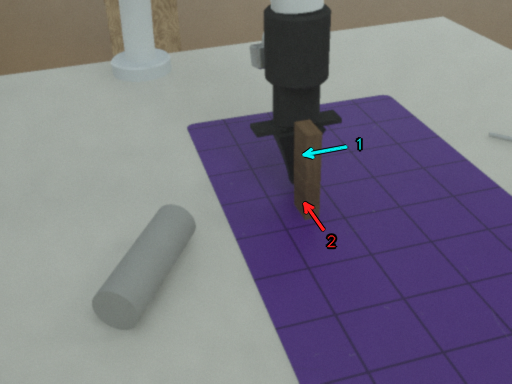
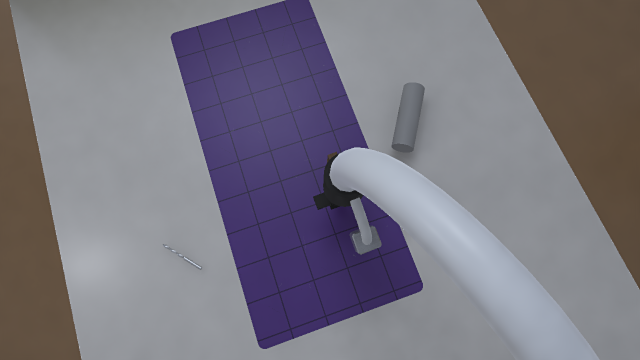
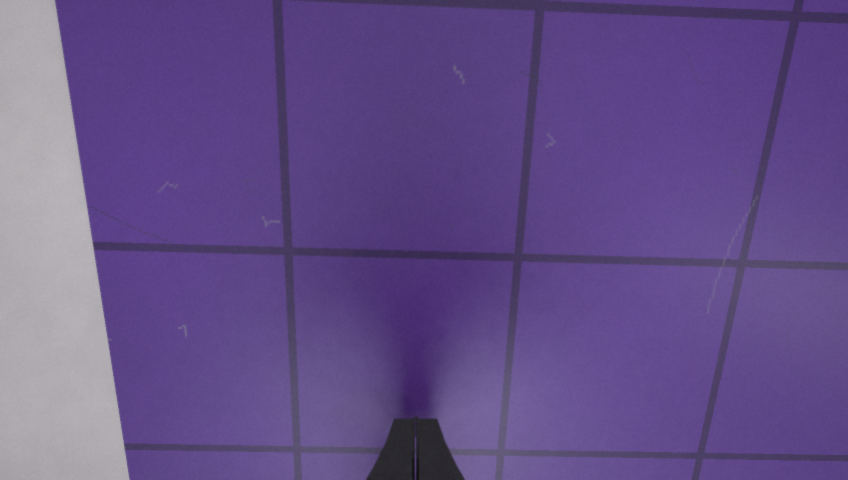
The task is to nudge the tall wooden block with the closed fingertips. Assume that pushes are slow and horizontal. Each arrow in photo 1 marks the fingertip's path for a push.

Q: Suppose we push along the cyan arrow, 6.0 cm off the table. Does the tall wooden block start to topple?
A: Yes.
